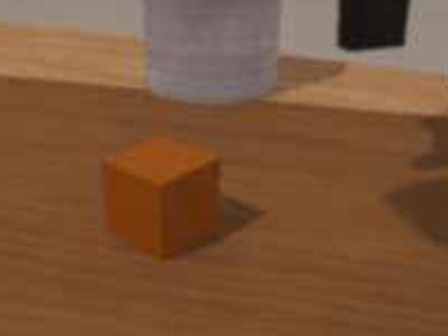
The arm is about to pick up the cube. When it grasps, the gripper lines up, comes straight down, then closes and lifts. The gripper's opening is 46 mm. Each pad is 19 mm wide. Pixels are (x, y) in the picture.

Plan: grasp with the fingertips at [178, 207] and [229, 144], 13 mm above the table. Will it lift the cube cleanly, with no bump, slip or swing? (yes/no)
no
